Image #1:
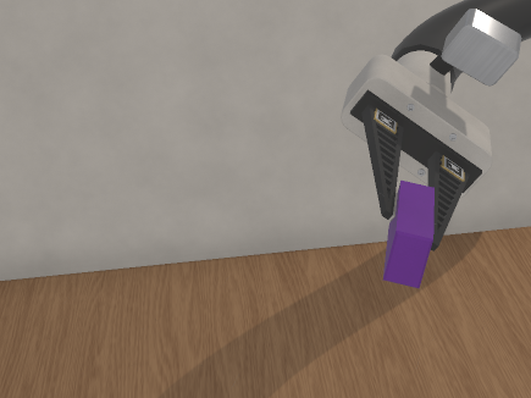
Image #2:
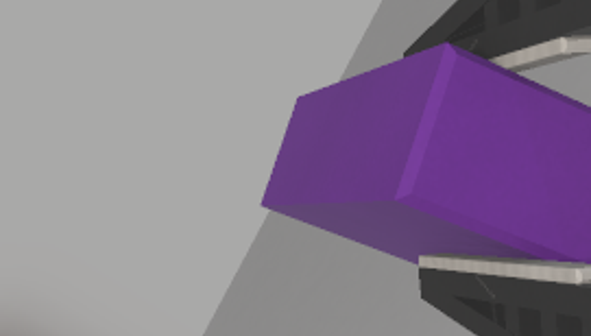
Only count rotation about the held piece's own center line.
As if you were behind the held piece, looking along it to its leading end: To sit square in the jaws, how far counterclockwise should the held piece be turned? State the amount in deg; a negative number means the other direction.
24
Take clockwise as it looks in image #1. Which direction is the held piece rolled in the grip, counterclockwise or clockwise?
counterclockwise
